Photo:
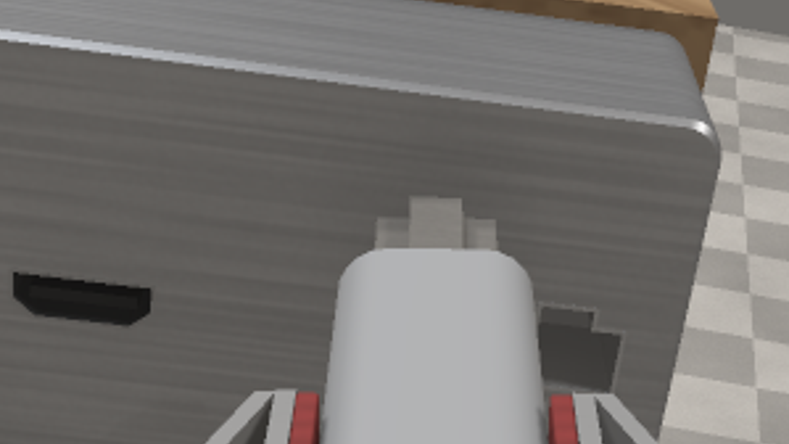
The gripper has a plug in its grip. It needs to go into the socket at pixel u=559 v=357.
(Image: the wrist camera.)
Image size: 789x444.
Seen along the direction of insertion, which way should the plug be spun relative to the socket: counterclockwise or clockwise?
It should be spun clockwise.

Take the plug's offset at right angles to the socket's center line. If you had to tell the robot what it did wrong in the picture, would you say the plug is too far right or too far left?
I'd say it's too far left.

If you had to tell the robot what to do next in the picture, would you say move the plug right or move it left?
I'd say move it right.

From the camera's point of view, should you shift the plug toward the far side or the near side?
The far side

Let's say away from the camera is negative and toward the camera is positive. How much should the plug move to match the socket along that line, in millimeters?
-16.0 mm
